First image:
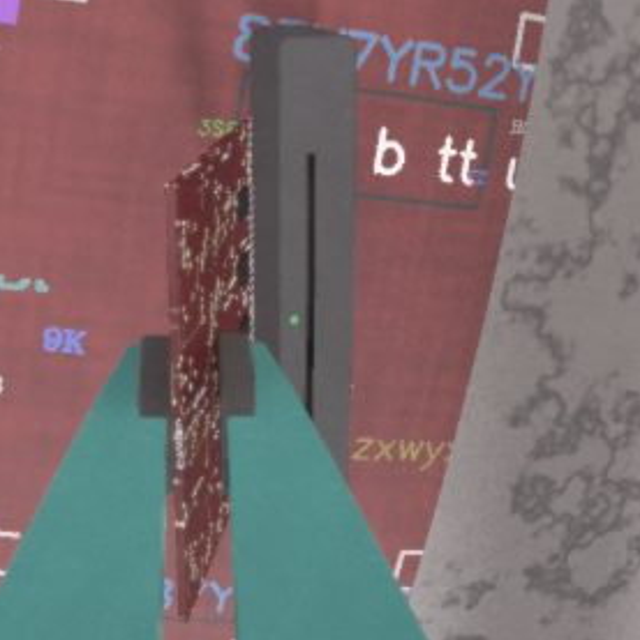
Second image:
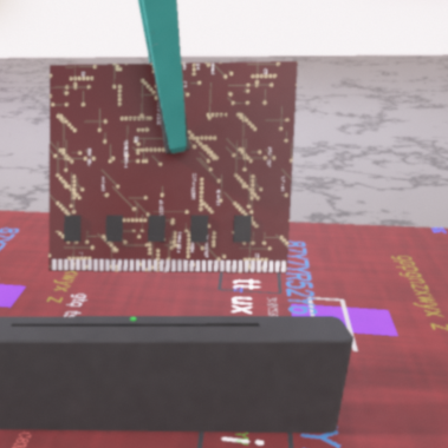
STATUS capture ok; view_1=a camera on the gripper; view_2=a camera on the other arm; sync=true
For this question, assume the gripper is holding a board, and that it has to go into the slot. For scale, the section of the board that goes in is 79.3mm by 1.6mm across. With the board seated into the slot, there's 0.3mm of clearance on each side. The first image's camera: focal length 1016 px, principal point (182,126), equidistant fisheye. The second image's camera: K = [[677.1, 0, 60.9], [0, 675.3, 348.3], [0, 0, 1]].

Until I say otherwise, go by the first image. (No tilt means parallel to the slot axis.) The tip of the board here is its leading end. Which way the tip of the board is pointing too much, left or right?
It points too much to the right.
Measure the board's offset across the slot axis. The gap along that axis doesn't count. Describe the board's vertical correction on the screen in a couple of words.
Move it down
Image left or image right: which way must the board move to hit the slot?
Image right
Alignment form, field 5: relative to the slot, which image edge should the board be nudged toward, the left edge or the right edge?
Right edge
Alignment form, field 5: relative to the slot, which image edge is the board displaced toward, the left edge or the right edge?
Left edge
